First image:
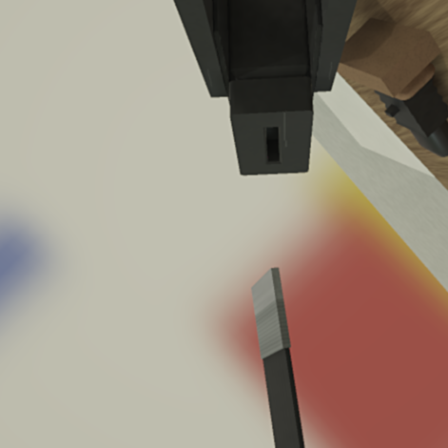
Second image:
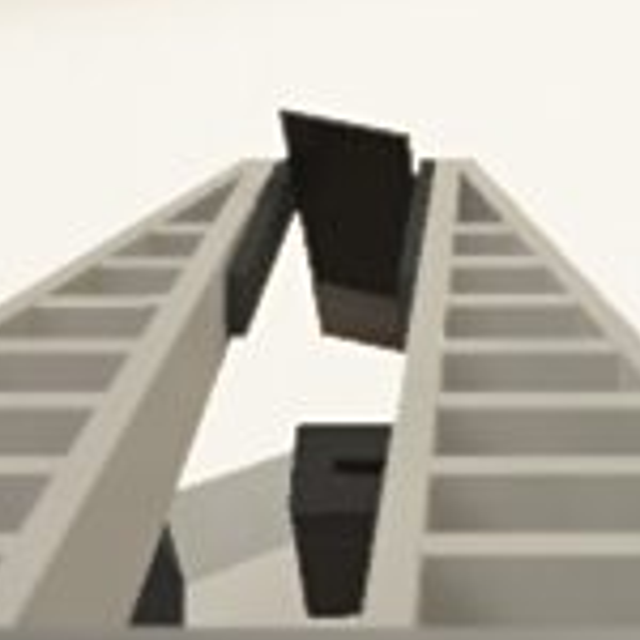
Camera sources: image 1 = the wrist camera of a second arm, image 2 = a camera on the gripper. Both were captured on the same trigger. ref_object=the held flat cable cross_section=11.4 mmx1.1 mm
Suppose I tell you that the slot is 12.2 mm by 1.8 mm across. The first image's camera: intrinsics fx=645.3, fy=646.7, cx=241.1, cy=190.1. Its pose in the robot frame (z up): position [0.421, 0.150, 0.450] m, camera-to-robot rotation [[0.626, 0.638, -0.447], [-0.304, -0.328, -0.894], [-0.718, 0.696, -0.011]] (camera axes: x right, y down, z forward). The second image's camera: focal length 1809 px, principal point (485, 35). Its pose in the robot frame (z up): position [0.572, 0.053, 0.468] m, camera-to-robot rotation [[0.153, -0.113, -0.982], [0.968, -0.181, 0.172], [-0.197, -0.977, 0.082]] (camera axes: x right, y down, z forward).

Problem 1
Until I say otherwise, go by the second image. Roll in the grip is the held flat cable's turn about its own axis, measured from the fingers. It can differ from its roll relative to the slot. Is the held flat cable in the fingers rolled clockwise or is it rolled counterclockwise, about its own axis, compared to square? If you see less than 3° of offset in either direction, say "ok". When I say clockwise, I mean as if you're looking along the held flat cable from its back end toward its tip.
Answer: clockwise
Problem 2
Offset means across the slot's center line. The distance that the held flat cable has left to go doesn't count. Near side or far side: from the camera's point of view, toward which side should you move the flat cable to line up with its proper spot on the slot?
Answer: Near side
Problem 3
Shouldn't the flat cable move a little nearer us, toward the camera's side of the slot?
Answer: Yes
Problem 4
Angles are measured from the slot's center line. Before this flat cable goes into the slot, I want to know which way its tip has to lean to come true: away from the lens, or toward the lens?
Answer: Toward the lens
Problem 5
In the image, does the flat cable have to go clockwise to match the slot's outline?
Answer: No.
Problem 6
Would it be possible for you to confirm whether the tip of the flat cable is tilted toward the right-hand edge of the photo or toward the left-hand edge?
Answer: It is tilted toward the right-hand edge.
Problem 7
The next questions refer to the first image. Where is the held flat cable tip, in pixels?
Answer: (264, 278)
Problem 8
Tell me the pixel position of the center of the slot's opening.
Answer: (273, 146)
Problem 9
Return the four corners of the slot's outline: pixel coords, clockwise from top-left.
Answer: (265, 128), (279, 127), (279, 163), (267, 163)
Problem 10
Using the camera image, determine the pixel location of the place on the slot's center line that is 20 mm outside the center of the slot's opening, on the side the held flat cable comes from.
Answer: (279, 284)
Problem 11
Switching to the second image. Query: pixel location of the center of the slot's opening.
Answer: (392, 466)
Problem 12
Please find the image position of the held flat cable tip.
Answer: (377, 343)
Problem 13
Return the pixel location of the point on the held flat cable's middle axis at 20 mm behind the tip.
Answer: (360, 232)
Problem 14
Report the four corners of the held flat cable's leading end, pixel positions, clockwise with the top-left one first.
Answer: (323, 326), (434, 351), (431, 361), (320, 335)
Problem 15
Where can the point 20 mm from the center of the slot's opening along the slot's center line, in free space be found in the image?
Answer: (383, 354)
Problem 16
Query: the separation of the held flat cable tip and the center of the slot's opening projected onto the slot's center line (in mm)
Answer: 18.9
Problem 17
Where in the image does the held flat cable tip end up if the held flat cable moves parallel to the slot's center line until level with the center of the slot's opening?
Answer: (386, 449)
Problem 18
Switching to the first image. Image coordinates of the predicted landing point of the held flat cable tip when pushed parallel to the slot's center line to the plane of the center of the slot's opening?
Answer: (259, 149)
